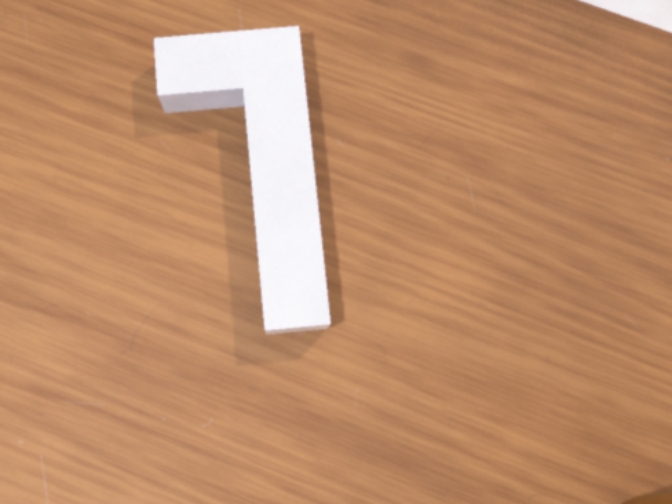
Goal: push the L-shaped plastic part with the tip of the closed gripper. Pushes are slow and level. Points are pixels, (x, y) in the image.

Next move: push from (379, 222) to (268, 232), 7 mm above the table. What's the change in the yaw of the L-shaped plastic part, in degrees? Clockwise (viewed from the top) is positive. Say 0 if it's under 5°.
24
